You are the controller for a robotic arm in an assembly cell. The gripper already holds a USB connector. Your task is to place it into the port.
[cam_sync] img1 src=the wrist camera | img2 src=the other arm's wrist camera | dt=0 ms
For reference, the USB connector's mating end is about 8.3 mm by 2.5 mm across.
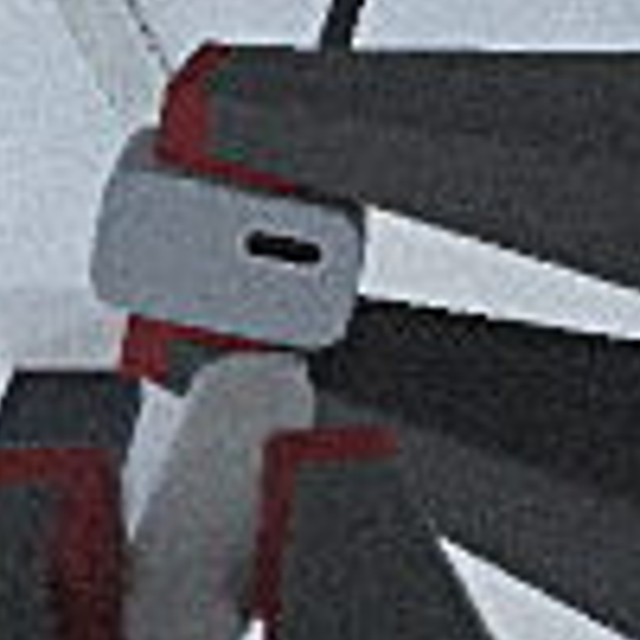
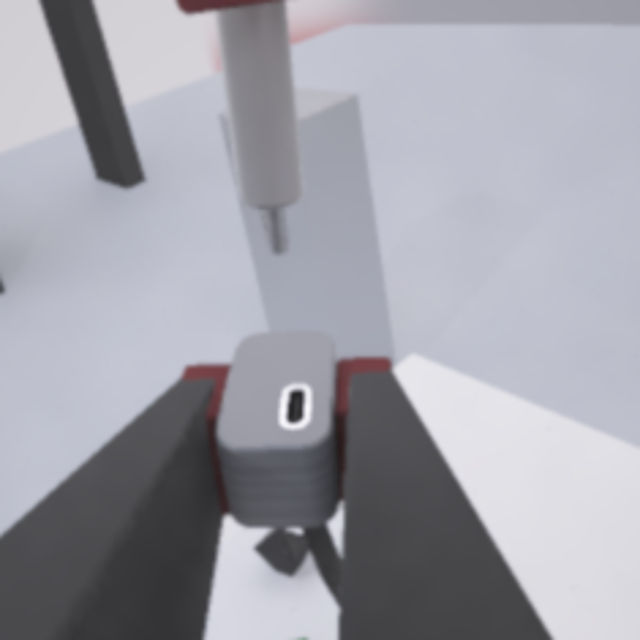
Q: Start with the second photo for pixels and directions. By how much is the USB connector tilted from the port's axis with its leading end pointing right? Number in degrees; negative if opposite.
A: -1
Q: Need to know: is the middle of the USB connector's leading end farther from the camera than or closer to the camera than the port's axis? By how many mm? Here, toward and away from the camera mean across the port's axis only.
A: closer, 0.1 mm
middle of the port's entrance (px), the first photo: [283, 248]
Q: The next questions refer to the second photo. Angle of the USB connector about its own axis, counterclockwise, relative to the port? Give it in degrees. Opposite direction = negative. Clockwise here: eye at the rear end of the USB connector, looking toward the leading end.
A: 16
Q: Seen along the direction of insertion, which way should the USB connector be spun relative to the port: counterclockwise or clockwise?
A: It should be spun clockwise.
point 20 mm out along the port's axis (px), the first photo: [268, 327]
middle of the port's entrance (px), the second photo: [295, 405]
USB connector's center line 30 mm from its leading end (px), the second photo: [250, 12]
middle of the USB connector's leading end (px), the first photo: [263, 363]
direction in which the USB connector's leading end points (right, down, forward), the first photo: [0.18, -0.35, 0.92]
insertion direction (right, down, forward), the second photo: [0.10, 0.89, 0.45]
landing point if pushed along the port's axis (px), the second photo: [296, 406]
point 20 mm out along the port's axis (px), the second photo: [281, 293]
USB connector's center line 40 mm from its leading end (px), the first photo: [188, 603]
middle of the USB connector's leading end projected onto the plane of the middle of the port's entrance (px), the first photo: [284, 248]
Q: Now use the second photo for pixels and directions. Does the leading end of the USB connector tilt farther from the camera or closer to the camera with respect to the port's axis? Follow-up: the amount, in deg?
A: closer, 3°
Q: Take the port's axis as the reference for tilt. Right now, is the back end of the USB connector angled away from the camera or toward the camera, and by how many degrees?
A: Away from the camera, 3 degrees
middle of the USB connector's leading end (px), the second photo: [276, 243]
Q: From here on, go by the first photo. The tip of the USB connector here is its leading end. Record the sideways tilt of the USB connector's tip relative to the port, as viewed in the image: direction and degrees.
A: Right, 3°
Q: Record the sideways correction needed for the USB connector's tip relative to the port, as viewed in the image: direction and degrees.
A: Left, 3°
